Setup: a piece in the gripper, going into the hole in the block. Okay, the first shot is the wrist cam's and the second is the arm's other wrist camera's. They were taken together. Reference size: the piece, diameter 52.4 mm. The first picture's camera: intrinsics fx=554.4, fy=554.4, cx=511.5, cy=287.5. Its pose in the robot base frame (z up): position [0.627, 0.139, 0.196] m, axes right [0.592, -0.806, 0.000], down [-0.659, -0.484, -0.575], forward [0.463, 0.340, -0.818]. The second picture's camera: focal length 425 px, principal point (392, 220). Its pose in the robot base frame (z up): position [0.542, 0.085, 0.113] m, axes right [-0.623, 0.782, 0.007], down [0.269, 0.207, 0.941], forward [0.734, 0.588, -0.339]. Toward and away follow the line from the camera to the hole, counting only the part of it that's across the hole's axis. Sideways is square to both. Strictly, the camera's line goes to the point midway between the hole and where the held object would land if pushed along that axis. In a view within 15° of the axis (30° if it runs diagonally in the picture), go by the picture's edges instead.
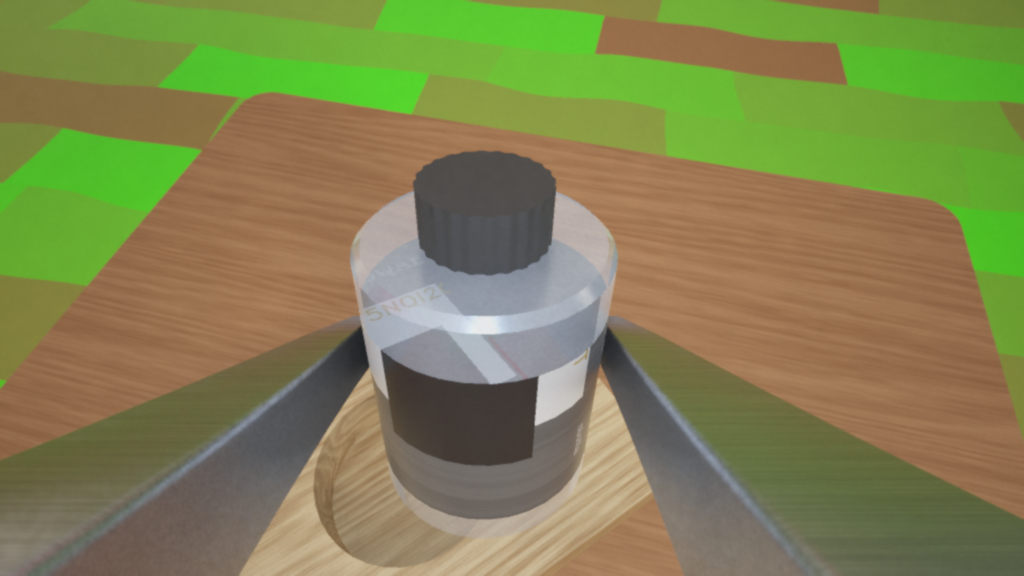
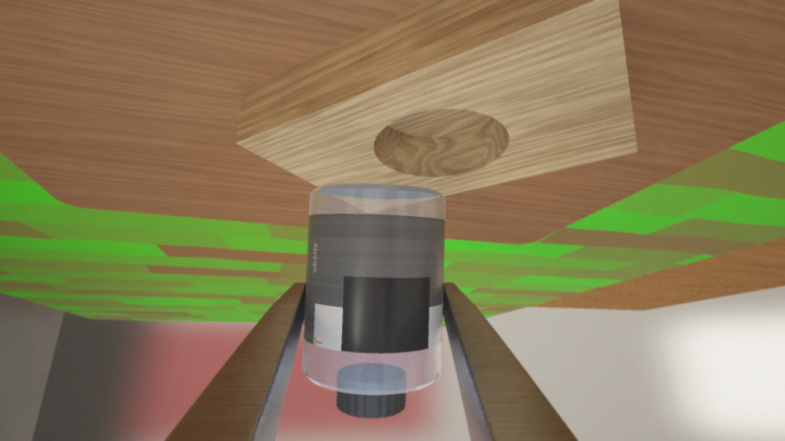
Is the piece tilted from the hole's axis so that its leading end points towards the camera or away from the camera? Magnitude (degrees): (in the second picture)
17 deg towards
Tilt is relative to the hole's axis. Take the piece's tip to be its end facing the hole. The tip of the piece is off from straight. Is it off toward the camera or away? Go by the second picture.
toward
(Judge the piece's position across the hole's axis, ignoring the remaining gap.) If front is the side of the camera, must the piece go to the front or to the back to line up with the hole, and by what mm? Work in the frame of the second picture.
To the back, 3.5 mm.
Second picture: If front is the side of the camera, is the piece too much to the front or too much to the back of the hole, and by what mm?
Too much to the front, 3.5 mm.
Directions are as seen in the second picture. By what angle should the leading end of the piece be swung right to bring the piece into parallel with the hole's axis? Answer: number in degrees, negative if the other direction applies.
-3
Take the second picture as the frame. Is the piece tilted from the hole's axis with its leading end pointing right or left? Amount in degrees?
3 deg right
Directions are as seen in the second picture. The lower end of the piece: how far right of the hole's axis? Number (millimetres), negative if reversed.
-25.3
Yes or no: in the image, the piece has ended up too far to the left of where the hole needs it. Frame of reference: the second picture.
Yes
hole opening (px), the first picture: (405, 467)
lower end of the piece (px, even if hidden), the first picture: (486, 449)
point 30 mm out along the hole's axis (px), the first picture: (387, 432)
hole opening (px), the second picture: (440, 147)
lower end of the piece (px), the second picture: (378, 192)
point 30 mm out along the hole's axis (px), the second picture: (443, 216)
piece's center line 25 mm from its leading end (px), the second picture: (376, 256)
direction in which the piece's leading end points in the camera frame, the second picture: [0.03, -1.00, 0.05]
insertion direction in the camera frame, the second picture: [-0.01, -0.94, 0.34]
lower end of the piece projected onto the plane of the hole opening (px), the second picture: (378, 145)
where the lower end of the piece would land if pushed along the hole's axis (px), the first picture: (488, 472)
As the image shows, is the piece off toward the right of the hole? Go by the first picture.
Yes
